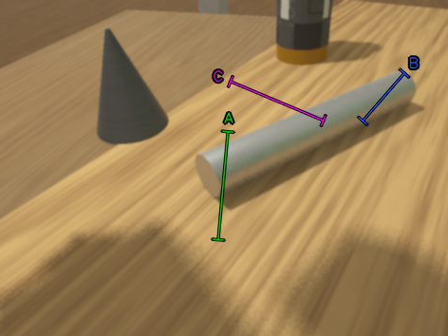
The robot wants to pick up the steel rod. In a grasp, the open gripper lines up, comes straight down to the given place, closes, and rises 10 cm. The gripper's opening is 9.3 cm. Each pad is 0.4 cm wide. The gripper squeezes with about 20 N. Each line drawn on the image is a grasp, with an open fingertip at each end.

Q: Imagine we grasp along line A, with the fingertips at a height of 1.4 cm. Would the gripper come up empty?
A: Yes
